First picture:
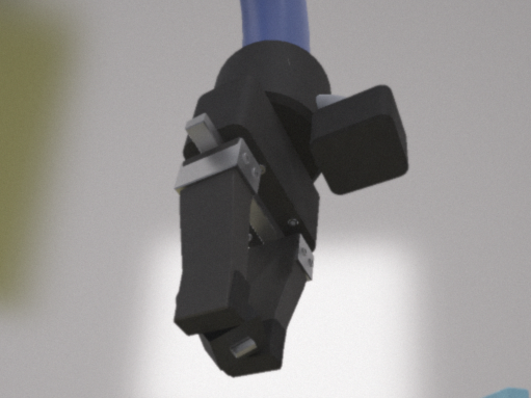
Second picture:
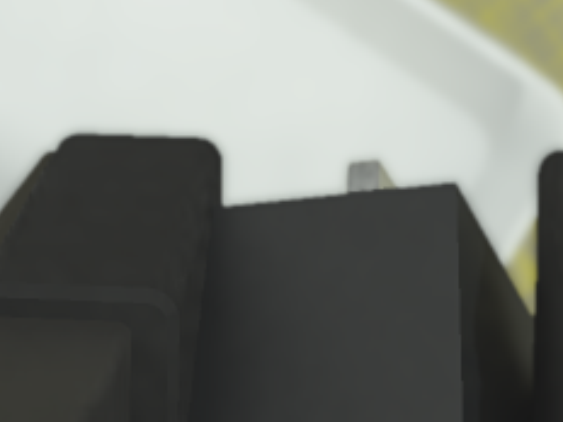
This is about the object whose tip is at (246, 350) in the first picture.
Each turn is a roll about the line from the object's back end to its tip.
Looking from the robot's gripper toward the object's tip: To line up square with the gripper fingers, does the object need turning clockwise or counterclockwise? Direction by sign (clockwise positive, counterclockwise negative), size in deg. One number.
+17.3

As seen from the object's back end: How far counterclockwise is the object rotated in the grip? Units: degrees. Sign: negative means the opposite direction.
+17.3

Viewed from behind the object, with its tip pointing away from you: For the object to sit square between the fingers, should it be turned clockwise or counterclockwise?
clockwise

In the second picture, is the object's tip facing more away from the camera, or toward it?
away
